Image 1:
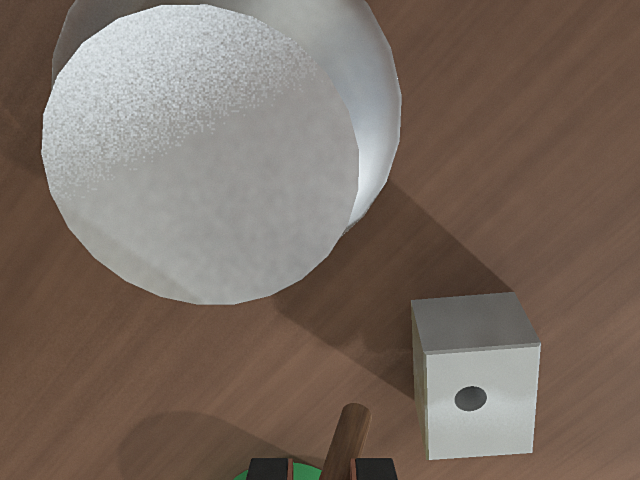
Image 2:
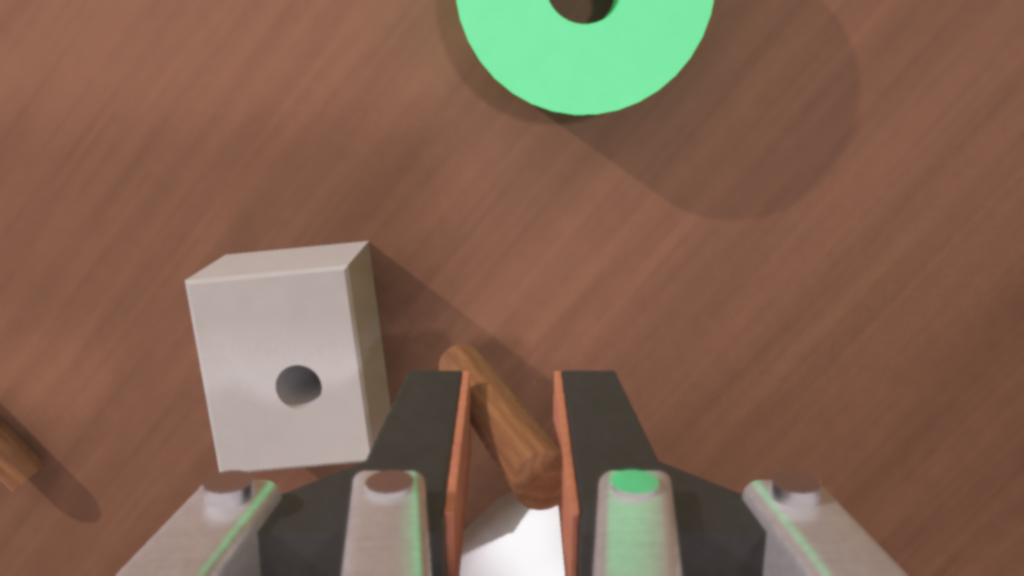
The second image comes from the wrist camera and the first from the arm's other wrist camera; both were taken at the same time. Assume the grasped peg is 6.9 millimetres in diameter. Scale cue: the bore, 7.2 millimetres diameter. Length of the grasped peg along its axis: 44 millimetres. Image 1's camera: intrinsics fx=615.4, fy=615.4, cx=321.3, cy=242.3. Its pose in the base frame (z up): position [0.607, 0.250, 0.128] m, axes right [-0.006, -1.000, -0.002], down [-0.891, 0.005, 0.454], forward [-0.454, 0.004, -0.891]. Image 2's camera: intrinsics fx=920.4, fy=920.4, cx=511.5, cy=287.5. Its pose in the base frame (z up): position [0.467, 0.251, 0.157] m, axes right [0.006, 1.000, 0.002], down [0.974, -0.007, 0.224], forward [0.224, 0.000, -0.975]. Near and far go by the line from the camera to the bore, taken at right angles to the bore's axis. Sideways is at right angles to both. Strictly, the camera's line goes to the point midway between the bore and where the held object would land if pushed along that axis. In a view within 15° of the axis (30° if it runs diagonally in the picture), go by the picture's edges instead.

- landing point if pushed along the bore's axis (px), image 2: (461, 363)
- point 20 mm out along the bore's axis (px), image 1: (492, 469)
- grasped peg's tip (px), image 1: (356, 415)
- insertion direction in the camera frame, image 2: [0.00, -0.22, 0.97]
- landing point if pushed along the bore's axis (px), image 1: (356, 411)
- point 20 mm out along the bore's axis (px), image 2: (265, 436)
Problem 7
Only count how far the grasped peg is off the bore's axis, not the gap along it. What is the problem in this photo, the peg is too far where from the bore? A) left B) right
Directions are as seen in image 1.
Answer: A
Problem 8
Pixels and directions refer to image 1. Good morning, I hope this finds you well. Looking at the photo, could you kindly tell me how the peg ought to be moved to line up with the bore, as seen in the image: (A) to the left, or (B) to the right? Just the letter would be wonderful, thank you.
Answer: B
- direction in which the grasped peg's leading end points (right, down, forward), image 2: [-0.26, -0.21, 0.94]
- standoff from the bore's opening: 1.0 mm
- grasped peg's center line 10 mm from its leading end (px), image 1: (346, 447)
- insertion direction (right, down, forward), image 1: [0.00, -0.45, 0.89]
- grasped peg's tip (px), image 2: (460, 365)
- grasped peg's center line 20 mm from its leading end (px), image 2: (491, 408)
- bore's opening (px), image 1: (470, 398)
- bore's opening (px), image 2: (298, 387)
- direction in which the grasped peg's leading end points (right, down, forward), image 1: [0.26, -0.45, 0.86]
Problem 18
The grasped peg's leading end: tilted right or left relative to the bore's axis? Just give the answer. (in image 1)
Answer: right
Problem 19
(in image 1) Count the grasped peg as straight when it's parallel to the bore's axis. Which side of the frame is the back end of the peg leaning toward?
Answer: Left
